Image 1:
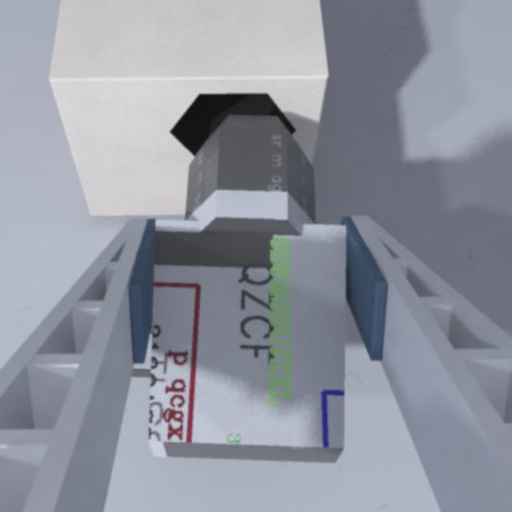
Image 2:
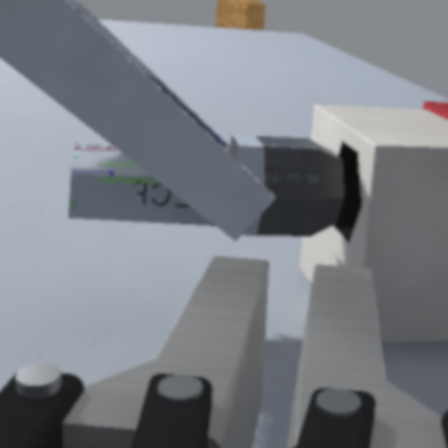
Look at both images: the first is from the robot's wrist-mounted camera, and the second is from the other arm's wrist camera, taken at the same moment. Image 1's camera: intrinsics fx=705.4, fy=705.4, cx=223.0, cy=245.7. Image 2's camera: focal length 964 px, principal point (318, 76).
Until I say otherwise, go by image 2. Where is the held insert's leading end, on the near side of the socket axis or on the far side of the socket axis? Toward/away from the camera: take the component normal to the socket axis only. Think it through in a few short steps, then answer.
Image 2: tip at (334, 187), socket at (345, 190)
Image 1: tip at (251, 141), socket at (232, 131)
Let g be the gap along the axis, d the offset away from image 2's camera, and s the offset downward in image 2
s ≈ -1.0 mm
In image 2 it looks 3.4 mm out along the axis: 0.95 g + 0.31 d = 3.4
In image 1 it looks 4.7 mm across the axis (right is positive): -0.97 d + 0.23 s = 4.7
Solving: g = 5.2 mm, d = -5.1 mm
Answer: near side
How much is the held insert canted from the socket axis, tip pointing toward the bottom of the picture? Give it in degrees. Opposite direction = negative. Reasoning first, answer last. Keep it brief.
Tip at (334, 187)
50 mm back along its center line: (167, 182)
If it were straight, that would be at (168, 184)
The difference has a component of 2.0 px toward the top of the picture
At about 3.48 px/mm, that's 2.0 / 3.48 = 0.6 mm
Its tail end leans asin(0.6 / 50) = 1° that way, so its tip points toward the bottom of the picture
Answer: 1
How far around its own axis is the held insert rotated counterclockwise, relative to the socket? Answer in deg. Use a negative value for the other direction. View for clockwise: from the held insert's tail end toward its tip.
0
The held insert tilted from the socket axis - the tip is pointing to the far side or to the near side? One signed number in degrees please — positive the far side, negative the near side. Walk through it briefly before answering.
If it were straight, the held insert would be seen about 72° from end-on
It's seen about 75° from end-on
Its tail end leans 75 - 72 = 3° to the far side, so its tip points to the near side
Answer: -3
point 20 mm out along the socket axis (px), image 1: (234, 195)
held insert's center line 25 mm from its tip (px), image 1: (250, 226)
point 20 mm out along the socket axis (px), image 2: (282, 189)
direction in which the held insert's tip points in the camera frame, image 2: [0.97, 0.06, 0.23]
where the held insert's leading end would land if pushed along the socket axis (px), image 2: (350, 187)
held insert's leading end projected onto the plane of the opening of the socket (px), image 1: (251, 125)
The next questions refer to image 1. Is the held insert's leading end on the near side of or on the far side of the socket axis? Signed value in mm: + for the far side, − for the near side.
-2.1
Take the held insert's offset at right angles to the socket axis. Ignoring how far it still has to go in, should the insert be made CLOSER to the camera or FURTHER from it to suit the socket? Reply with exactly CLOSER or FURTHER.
FURTHER
